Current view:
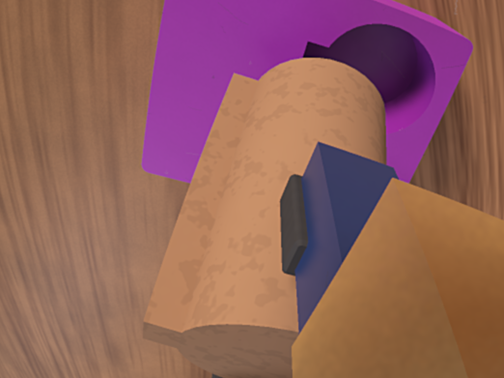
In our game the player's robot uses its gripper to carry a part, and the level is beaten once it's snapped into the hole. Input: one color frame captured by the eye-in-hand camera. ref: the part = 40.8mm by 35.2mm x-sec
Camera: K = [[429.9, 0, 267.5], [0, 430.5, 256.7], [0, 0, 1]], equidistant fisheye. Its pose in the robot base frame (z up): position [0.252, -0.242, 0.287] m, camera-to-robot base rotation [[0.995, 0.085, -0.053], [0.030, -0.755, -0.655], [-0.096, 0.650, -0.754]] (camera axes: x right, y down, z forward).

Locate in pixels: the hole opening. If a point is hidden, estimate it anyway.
(377, 81)

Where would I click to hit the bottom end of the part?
(316, 115)

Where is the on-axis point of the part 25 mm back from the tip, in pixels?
(305, 187)

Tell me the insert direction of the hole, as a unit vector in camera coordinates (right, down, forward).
[0.10, -0.65, 0.75]

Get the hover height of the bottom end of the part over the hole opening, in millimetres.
24.5

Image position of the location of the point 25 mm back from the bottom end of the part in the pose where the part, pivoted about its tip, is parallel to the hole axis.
(316, 160)

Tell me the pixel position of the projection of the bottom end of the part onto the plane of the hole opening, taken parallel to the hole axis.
(316, 86)

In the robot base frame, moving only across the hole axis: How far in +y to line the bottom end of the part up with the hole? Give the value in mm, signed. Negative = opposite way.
3.8

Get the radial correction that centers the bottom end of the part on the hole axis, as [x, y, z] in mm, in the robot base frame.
[18.5, 3.8, 0.0]

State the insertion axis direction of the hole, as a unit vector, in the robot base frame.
[0.00, 0.00, -1.00]

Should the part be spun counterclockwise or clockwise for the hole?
Counterclockwise

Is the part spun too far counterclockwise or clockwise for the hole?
Clockwise

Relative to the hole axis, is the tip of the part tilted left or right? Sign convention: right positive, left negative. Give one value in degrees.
9

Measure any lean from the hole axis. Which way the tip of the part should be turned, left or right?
It should be turned to the left.

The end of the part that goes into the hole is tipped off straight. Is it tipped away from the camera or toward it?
toward
